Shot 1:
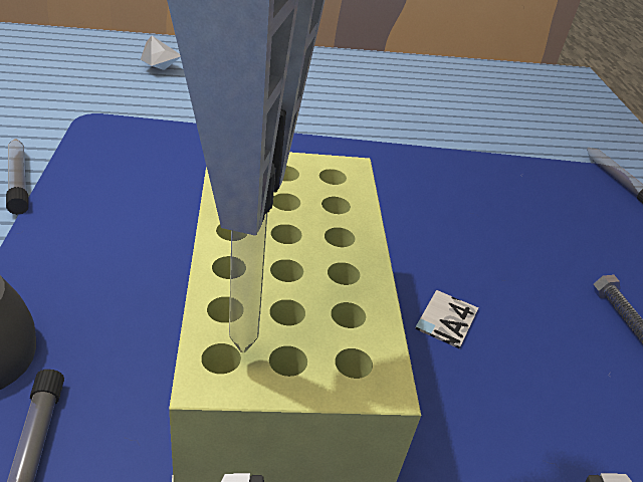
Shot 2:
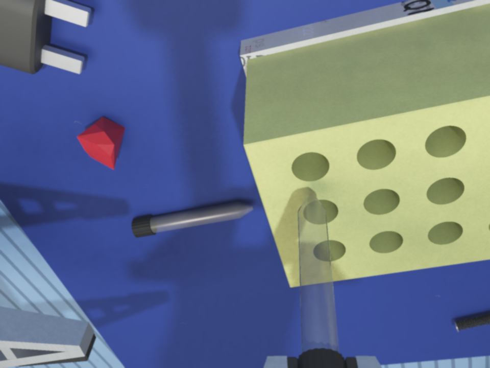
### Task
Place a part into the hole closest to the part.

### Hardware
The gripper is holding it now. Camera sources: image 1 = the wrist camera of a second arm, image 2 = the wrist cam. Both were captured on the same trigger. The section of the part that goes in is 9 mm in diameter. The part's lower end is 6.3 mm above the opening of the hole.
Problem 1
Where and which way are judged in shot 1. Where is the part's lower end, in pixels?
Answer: (243, 350)
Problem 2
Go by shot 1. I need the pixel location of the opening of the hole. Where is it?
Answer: (221, 358)
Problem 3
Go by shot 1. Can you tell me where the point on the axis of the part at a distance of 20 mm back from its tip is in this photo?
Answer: (245, 307)
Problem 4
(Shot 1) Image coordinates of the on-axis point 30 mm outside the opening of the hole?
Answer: (222, 291)
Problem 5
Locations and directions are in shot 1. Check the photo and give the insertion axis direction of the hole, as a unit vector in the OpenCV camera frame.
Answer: [-0.12, 0.75, 0.65]
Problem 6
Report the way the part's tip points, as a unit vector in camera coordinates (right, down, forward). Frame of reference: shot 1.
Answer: [-0.12, 0.73, 0.67]
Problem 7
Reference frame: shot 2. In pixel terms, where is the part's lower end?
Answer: (310, 195)
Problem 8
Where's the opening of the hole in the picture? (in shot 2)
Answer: (310, 167)
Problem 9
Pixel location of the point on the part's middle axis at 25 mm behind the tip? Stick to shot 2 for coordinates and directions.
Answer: (314, 253)
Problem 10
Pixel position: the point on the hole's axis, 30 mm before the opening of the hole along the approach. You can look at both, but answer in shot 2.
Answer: (318, 233)
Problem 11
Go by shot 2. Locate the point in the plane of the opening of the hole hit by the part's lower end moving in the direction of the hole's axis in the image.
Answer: (309, 183)
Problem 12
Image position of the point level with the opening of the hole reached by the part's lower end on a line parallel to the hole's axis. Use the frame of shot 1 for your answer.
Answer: (242, 362)
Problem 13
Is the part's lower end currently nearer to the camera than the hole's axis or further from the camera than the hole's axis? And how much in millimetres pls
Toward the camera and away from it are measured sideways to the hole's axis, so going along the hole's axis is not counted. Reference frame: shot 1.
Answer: 1.6 mm nearer
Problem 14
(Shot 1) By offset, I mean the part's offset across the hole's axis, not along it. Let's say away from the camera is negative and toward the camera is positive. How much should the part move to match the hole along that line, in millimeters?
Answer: -1.6 mm
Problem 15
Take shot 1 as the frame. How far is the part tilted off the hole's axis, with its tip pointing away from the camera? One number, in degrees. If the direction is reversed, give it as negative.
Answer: 2
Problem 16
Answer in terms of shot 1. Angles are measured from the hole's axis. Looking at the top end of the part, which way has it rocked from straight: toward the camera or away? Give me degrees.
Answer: Toward the camera, 2°
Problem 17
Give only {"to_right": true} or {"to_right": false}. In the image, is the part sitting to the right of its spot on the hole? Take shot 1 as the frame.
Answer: {"to_right": true}
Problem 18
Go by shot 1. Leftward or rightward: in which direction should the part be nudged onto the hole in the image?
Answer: Leftward
